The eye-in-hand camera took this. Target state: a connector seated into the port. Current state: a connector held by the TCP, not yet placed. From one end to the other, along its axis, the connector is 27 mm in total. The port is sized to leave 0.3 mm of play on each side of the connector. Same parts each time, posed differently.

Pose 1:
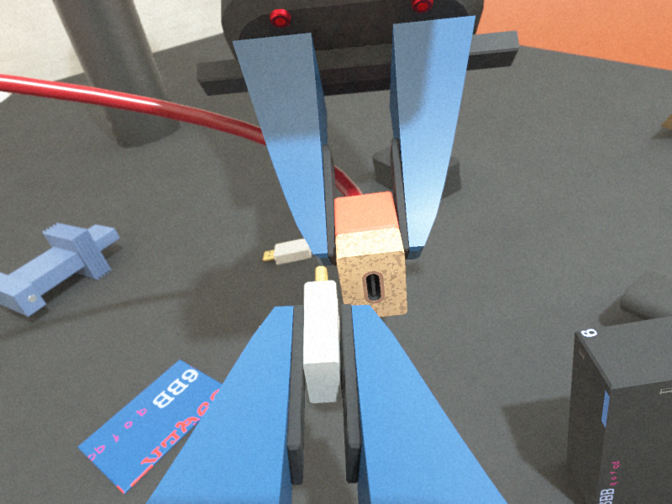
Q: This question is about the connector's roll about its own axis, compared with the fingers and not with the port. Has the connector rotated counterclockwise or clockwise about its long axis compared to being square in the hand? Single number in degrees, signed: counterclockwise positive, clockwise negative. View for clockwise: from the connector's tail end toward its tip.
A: 4
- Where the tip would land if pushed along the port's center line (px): (322, 278)
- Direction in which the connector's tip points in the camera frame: [-0.03, -0.65, 0.76]

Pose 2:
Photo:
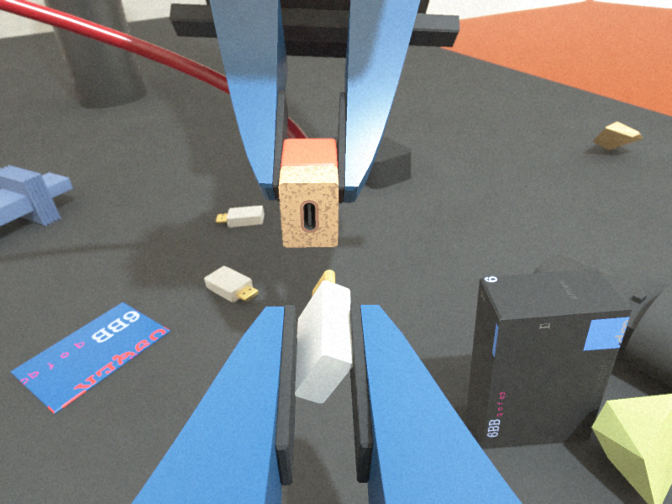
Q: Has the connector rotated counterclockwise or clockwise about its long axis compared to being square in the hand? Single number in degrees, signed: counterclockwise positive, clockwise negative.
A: -27
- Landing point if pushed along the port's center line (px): (322, 221)
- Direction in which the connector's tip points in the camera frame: [-0.02, -0.59, 0.81]

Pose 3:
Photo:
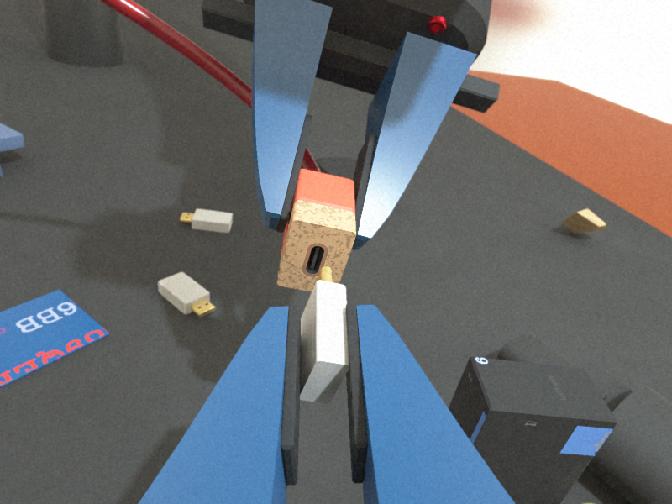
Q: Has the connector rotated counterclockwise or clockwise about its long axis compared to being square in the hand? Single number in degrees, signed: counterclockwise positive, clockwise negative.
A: -17
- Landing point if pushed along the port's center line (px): (323, 259)
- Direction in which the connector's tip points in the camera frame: [-0.03, -0.65, 0.76]

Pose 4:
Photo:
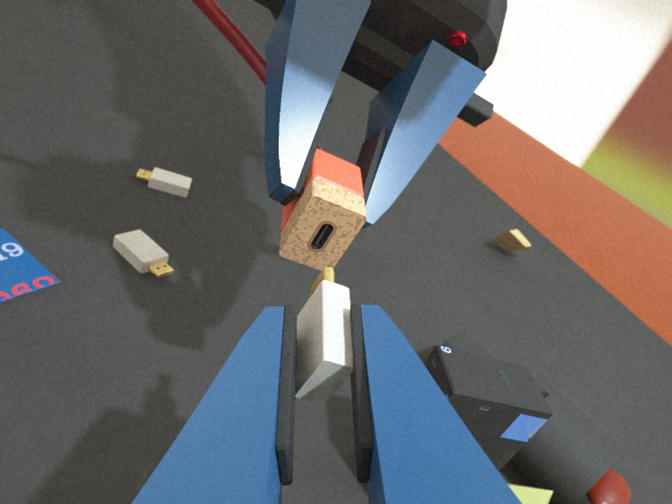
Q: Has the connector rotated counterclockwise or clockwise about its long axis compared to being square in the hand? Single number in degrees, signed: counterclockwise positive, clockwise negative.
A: -27
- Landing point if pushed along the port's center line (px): (321, 237)
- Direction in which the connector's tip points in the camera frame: [-0.03, -0.65, 0.76]

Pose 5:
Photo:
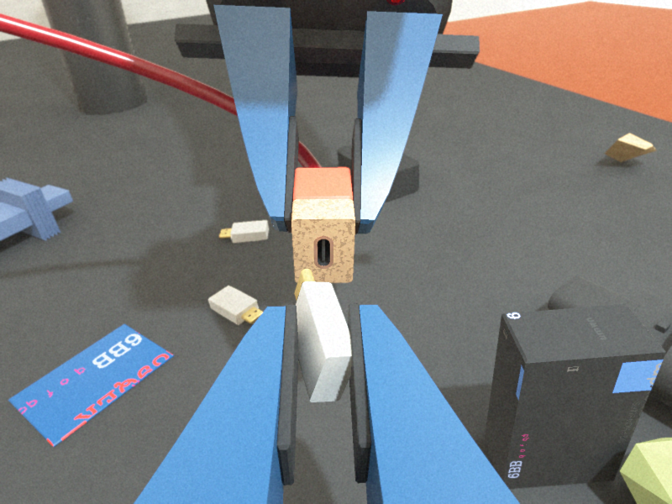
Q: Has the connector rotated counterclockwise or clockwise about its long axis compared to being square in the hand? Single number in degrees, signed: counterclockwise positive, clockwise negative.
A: -16
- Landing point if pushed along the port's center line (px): (303, 248)
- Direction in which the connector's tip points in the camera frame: [-0.26, -0.60, 0.76]

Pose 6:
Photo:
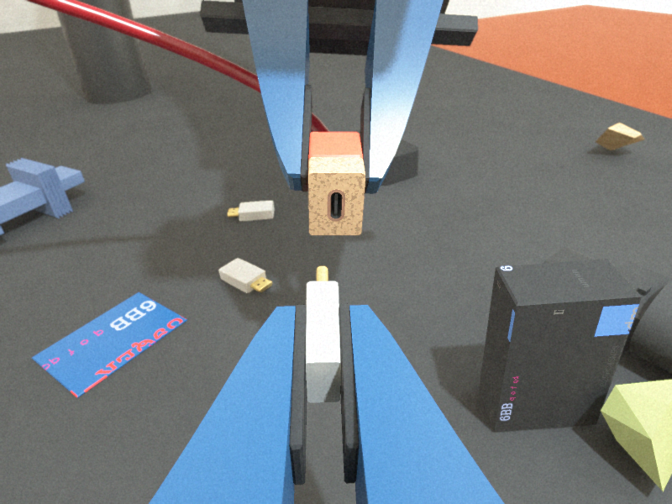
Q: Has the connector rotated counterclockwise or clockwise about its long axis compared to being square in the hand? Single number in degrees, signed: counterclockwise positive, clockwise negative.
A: 0
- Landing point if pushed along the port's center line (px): (321, 203)
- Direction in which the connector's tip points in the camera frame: [-0.03, -0.65, 0.76]

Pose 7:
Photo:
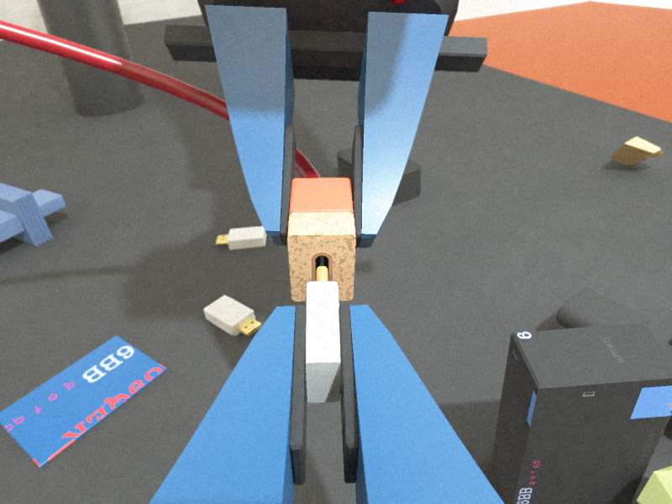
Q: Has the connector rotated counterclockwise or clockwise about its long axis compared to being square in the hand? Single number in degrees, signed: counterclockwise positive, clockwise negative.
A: 0
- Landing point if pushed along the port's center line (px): (322, 269)
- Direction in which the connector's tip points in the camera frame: [-0.03, -0.65, 0.76]

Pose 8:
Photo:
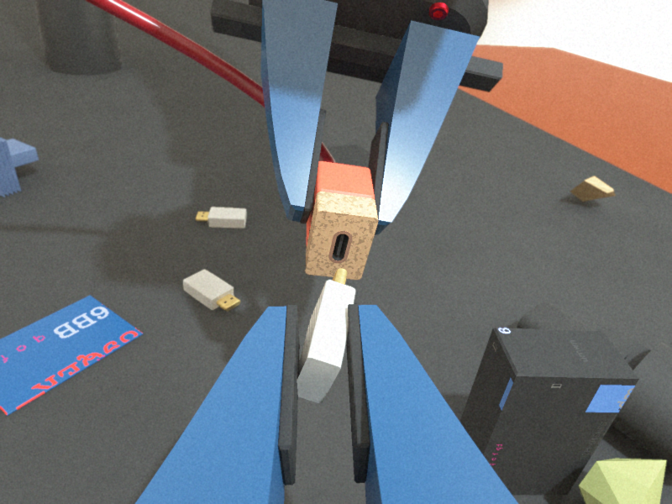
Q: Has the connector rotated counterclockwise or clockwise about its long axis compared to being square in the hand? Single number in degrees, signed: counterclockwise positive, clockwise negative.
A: -17
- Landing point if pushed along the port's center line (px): (336, 242)
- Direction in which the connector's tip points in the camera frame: [0.15, -0.62, 0.77]
